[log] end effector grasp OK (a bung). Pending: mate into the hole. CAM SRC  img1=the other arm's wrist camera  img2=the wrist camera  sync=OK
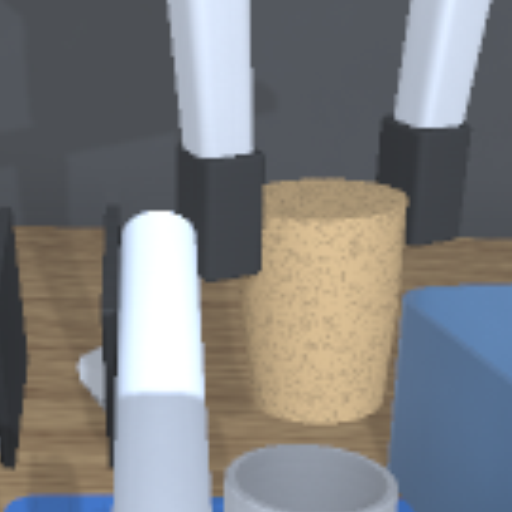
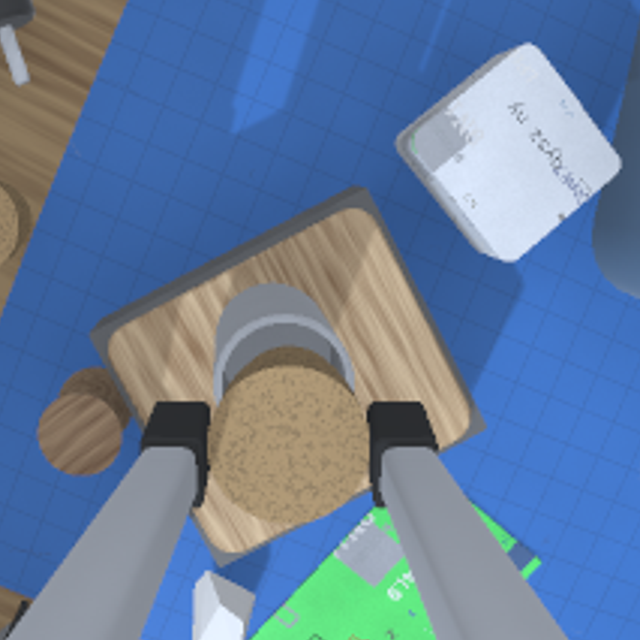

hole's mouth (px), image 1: [310, 478]
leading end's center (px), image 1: [316, 396]
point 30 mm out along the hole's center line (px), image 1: [321, 314]
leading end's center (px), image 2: [289, 400]
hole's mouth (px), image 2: [284, 384]
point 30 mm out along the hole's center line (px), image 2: [293, 417]
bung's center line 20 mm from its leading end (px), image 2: [288, 425]
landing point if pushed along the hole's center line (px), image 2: [284, 384]
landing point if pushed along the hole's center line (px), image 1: [311, 478]

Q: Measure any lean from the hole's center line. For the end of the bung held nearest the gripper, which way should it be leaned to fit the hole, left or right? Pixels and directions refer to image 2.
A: right

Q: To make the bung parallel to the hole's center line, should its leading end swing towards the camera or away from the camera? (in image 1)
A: towards

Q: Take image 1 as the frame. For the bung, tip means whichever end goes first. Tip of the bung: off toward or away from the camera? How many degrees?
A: Away, 2°
